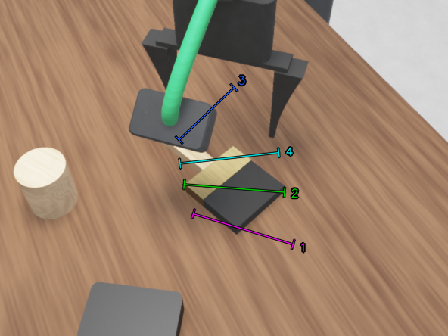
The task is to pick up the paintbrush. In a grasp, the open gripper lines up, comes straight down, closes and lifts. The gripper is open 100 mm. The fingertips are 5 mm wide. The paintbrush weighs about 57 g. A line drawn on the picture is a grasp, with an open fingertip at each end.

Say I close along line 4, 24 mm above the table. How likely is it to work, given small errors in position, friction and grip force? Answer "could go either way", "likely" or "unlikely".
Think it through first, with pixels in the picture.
Open fingertips: (179, 163) and (278, 152)
Way in: clear.
Between the pads: nothing. They close 11 mm short of it.
Answer: unlikely
